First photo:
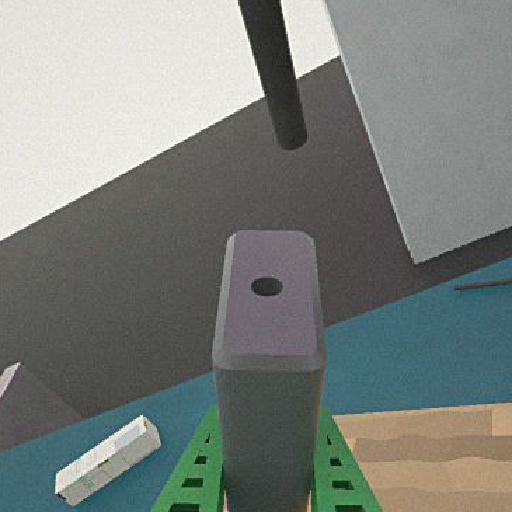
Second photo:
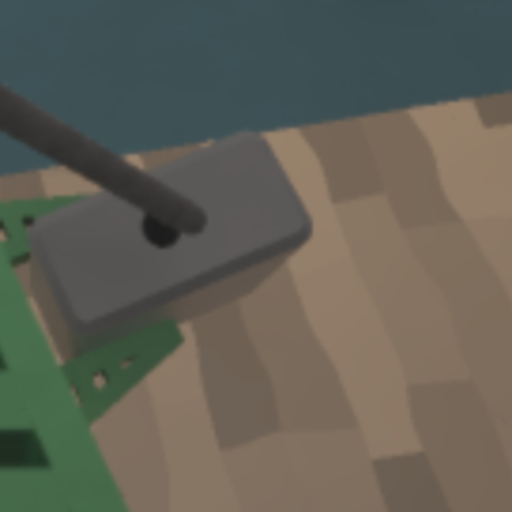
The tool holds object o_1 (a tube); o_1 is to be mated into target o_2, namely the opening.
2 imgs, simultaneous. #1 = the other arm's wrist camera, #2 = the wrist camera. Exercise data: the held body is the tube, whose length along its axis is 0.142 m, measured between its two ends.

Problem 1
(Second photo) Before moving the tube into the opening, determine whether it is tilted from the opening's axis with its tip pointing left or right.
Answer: right
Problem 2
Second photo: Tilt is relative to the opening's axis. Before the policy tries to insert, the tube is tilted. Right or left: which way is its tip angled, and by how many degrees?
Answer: Right, 27 degrees
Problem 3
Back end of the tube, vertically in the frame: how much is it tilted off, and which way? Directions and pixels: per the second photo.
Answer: 5°, up
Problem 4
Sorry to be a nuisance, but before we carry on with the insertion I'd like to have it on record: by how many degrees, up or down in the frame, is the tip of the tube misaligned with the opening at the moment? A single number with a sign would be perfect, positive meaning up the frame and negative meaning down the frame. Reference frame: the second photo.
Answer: -5°
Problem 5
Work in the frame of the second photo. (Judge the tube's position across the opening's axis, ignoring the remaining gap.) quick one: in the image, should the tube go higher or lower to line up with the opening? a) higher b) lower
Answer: a
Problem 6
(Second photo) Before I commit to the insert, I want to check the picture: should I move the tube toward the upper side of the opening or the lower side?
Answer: Move it toward the upper side in the picture.
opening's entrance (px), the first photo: (267, 286)
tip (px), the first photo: (292, 138)
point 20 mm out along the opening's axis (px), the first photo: (267, 186)
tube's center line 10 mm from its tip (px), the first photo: (278, 81)
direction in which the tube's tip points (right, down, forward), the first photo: [0.23, 0.38, 0.90]
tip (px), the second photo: (190, 219)
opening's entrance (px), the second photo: (161, 227)
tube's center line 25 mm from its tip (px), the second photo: (115, 175)
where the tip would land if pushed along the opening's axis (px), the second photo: (173, 249)
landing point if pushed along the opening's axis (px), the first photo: (286, 286)
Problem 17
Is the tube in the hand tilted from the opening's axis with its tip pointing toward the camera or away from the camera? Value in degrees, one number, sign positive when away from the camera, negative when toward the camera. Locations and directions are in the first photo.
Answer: 24
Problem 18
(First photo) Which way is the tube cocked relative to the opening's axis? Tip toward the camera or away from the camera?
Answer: away
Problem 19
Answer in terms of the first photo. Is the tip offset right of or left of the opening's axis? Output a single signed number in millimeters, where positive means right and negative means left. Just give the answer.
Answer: 4
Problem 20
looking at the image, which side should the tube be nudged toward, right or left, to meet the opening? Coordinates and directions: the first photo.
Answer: left
